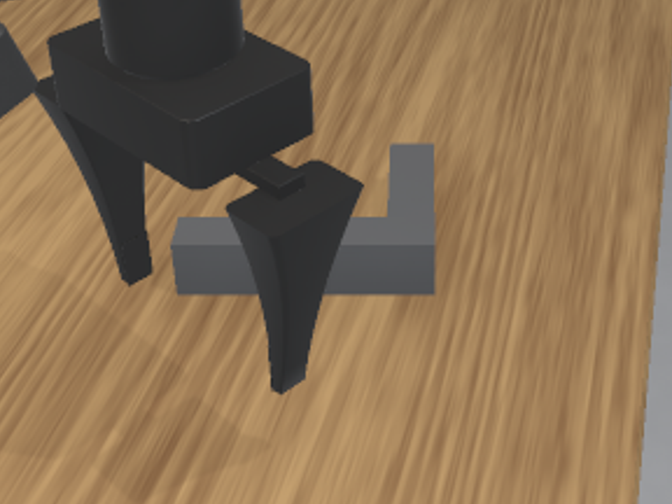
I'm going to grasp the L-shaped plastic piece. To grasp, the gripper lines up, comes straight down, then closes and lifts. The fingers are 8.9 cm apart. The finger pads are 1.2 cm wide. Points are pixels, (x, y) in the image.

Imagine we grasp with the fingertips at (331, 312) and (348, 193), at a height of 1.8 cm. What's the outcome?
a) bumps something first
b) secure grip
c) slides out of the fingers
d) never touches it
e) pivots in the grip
b
